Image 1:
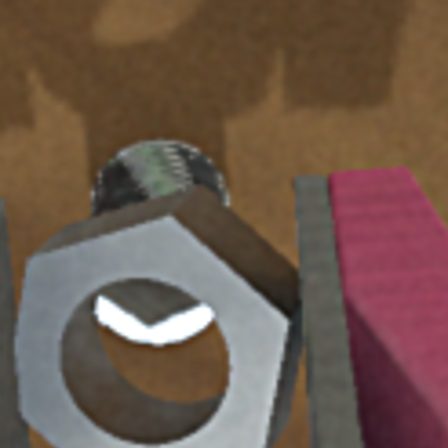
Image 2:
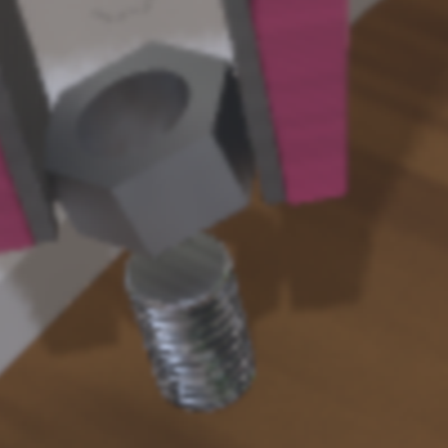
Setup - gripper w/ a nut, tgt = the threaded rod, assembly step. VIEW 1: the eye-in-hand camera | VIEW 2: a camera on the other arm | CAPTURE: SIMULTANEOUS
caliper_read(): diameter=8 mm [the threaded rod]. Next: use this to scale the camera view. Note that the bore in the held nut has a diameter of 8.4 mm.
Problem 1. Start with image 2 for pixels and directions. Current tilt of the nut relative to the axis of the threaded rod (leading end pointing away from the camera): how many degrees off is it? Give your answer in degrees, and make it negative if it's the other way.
-6
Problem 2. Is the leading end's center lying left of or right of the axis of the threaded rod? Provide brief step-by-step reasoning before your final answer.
Leading end at (173, 184), threaded rod at (177, 266)
Gap along the axis ≈ 7.8 mm
Pushed straight on, it lands at (193, 261)
Its miss has a component of 16.9 px right
Scale that way ≈ 13.8 px/mm
Offset = 16.9 / 13.8 = 1.2 mm
=> Right
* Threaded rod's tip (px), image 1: (157, 276)
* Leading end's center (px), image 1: (178, 322)
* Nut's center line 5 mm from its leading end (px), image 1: (153, 351)
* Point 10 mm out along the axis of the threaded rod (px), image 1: (153, 344)
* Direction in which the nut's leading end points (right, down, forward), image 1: [0.24, -0.32, 0.92]
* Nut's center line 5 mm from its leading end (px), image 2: (143, 132)
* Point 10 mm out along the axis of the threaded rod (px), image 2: (150, 167)
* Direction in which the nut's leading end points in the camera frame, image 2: [0.30, 0.61, 0.74]
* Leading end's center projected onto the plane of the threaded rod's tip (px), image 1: (179, 270)
